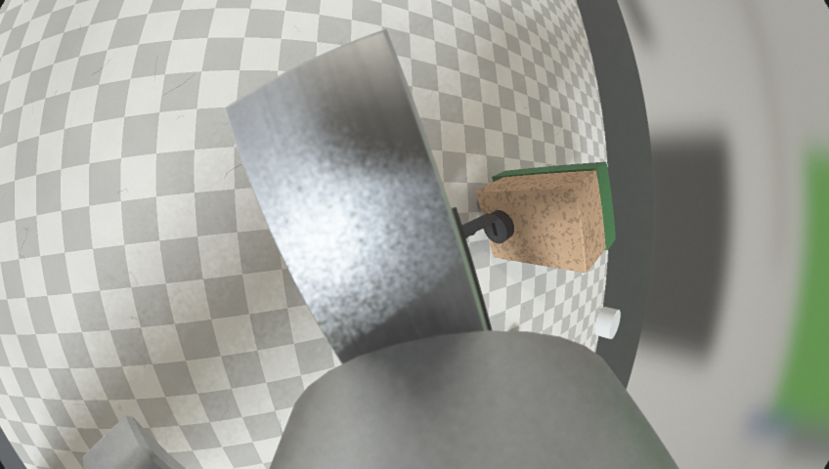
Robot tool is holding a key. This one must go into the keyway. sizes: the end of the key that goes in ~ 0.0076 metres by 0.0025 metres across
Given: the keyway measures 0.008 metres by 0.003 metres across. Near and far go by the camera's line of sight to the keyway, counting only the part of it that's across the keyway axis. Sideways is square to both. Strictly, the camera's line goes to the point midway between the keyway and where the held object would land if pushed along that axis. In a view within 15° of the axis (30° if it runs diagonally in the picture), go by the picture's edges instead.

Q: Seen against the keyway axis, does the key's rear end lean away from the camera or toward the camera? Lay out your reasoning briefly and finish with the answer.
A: Tip at (494, 217)
10 mm back along its center line: (479, 224)
If it were straight, that would be at (482, 224)
The difference has a component of 2.7 px away from the camera
At about 1.21 px/mm, that's 2.7 / 1.21 = 2.2 mm
Its rear end leans asin(2.2 / 10) = 13° that way, so its tip points toward the camera
=> Away
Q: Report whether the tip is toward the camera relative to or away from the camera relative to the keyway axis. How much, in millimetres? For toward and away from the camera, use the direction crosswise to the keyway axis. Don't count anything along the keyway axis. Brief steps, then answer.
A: Tip at (494, 217), keyway at (494, 229)
Gap along the axis ≈ 1.6 mm
Pushed straight in, it lands at (496, 216)
Its miss has a component of 8.1 px toward the camera
Scale that way ≈ 1.2 px/mm
Offset = 8.1 / 1.2 = 6.8 mm
=> Toward, 6.8 mm
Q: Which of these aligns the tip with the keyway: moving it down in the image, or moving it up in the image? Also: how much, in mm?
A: Down, 5.5 mm
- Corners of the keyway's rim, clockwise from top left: (490, 222), (494, 222), (497, 235), (494, 235)
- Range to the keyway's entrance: 16.9 cm
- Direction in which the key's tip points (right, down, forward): [0.88, -0.40, 0.25]
